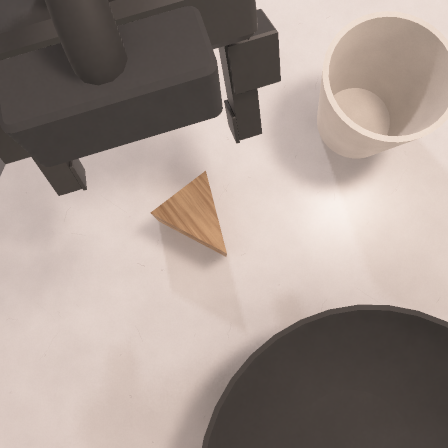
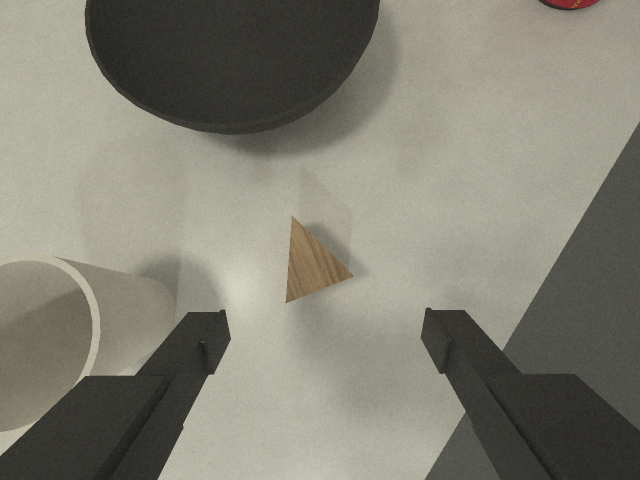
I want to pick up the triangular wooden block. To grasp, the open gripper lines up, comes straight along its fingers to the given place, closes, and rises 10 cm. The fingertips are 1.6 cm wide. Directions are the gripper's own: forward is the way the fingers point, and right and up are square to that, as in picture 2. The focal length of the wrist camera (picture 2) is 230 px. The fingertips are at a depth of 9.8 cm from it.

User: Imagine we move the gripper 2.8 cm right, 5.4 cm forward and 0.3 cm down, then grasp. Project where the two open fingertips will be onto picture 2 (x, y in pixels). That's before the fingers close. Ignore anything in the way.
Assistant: (303, 270) and (431, 269)

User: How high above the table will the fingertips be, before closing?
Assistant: 2.4 cm

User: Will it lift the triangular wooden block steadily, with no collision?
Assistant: No
